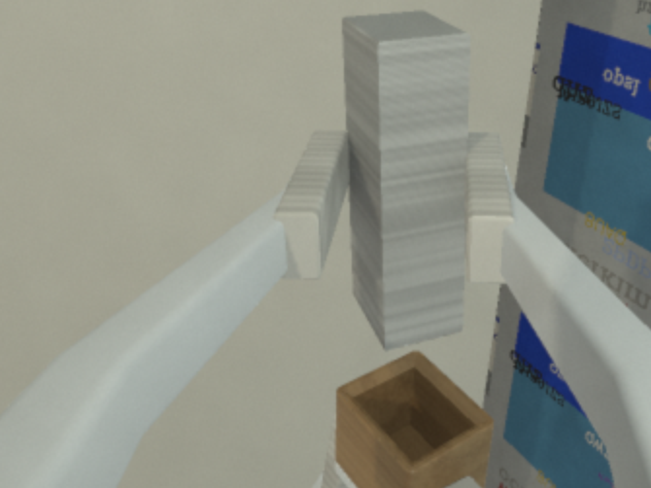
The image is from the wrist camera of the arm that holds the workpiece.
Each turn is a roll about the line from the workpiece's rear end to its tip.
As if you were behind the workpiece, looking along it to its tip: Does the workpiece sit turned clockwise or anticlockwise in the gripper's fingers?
anticlockwise
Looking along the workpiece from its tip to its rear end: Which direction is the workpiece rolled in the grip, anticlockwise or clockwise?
clockwise
